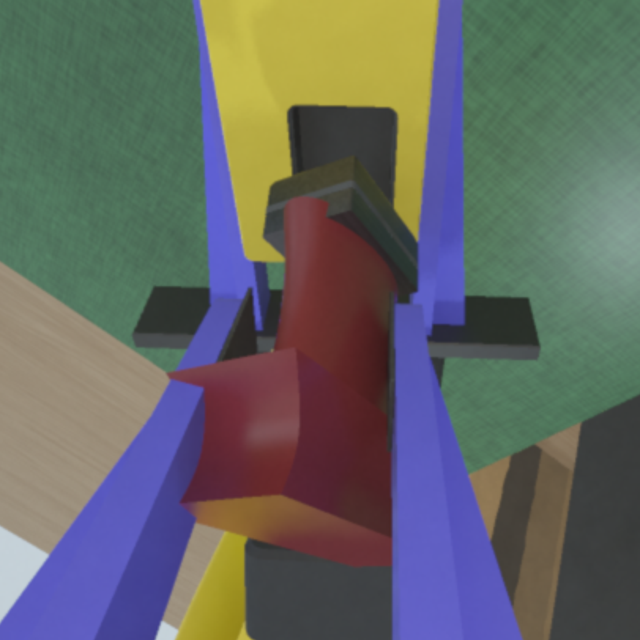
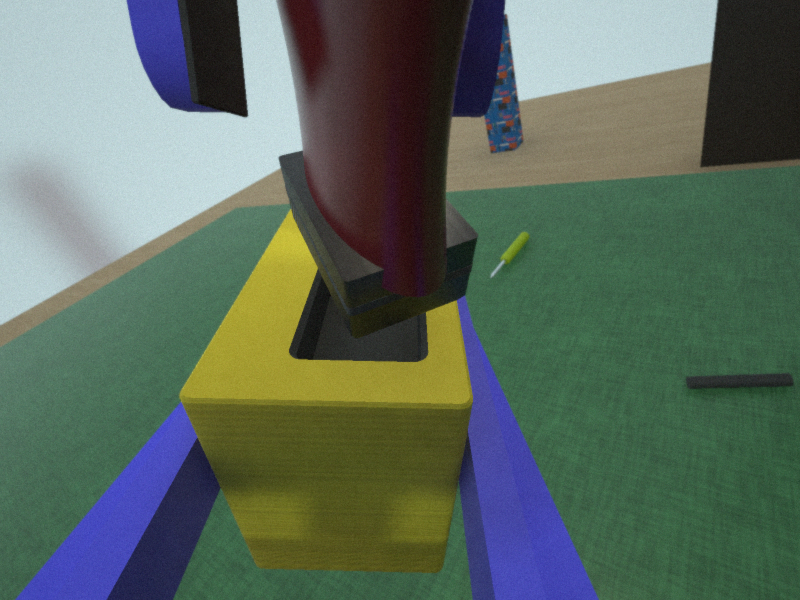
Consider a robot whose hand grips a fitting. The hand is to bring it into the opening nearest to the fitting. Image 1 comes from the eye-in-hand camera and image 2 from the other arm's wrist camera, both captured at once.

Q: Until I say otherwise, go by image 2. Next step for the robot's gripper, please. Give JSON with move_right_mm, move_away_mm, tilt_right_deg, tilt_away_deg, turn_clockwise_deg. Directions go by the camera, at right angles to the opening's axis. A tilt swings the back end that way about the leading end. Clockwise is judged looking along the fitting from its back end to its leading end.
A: {"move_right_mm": -1.4, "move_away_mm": 1.8, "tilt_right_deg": 2, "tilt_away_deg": 15, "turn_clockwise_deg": 27}
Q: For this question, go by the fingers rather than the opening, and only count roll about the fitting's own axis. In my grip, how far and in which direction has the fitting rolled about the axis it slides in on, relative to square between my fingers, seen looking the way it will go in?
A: 27° counterclockwise
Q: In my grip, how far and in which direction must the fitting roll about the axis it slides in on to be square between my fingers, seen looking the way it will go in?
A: 27° clockwise
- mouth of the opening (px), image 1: (343, 177)
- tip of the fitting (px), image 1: (348, 211)
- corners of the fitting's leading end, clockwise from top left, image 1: (272, 181), (354, 154), (416, 238), (343, 257)
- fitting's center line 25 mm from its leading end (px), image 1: (341, 320)
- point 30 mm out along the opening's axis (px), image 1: (333, 273)
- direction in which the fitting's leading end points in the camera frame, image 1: [0.03, -0.88, 0.47]
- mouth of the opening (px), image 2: (366, 298)
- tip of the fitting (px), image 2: (372, 257)
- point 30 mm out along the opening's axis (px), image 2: (358, 125)
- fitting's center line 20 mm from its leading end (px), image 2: (365, 147)
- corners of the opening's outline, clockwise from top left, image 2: (326, 256), (418, 258), (422, 357), (293, 354)
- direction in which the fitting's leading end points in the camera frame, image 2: [-0.01, 0.63, 0.77]
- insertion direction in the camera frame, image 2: [-0.01, 0.81, 0.58]
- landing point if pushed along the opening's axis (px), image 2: (374, 303)
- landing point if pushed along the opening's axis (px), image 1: (351, 184)
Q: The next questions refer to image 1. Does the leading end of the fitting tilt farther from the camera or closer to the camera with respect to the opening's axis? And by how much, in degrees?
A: 15° closer
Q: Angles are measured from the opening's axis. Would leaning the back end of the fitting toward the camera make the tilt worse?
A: No
